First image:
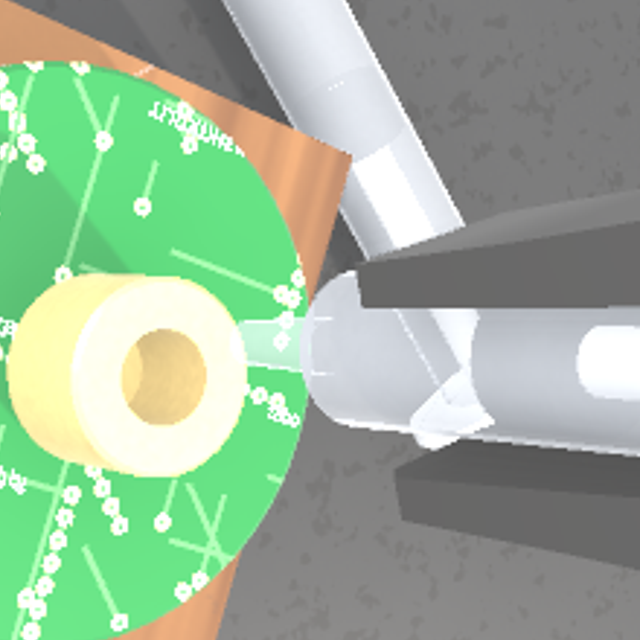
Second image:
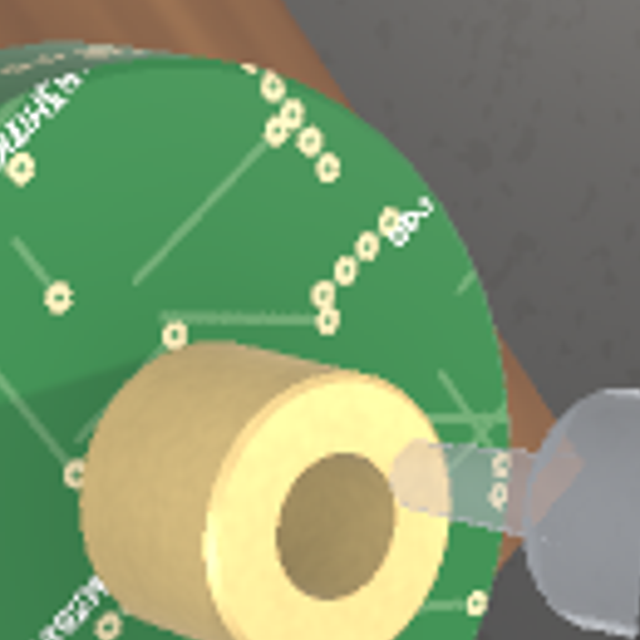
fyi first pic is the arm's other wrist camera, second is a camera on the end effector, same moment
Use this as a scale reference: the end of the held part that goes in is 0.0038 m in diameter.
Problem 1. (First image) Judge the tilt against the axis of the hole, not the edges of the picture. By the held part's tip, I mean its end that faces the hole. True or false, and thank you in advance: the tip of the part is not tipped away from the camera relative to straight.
True
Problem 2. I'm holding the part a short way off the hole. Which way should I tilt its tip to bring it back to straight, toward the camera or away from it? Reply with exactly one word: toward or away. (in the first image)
away
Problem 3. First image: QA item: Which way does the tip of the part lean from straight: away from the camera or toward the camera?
The tip leans 3.5° toward the camera.
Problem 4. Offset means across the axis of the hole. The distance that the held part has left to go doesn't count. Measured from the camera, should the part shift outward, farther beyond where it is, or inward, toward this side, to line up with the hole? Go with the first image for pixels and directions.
Inward
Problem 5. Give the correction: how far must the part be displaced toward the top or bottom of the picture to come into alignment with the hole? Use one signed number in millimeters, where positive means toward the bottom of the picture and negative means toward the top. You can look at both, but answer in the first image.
+3.1 mm
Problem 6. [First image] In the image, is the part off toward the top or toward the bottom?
Top
